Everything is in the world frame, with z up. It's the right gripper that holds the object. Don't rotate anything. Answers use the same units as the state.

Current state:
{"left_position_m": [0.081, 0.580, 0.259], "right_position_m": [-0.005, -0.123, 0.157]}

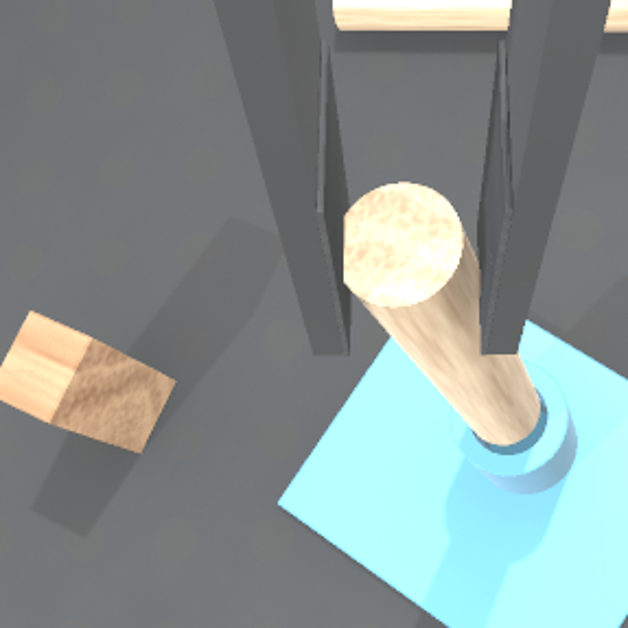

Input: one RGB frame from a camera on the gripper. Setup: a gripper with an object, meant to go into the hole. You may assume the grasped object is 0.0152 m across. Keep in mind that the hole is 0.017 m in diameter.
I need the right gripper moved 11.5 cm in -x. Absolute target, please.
[-0.120, -0.123, 0.157]
